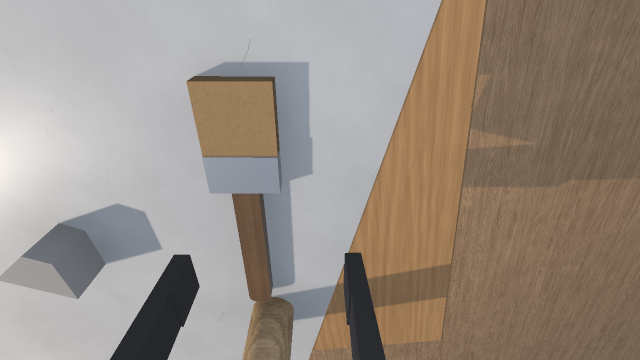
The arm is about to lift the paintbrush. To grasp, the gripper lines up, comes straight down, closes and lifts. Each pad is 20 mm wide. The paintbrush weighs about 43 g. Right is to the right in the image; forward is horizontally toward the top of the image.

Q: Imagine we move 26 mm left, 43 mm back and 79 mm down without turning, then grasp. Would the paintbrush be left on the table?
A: No
